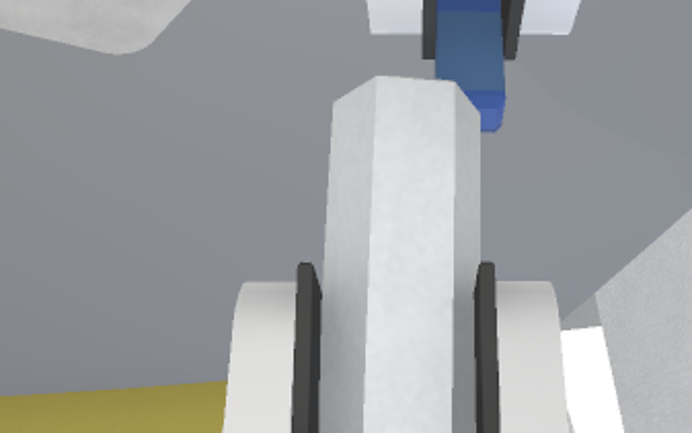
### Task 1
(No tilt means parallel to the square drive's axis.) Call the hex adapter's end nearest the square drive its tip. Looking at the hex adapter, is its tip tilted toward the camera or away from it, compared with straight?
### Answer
toward
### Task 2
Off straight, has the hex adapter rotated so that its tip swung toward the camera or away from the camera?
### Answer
Toward the camera
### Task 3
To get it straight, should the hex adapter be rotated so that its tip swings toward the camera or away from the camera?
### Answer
Away from the camera
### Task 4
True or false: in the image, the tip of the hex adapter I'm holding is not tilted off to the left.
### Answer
True
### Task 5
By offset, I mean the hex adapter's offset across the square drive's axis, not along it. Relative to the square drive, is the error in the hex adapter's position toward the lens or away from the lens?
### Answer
Toward the lens
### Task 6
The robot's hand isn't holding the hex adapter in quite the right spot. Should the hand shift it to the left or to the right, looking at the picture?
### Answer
It should shift it to the right.
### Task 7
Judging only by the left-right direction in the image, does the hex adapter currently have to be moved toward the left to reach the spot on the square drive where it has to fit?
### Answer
No
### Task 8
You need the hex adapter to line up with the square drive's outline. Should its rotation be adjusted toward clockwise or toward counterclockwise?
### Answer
It should be adjusted toward counterclockwise.
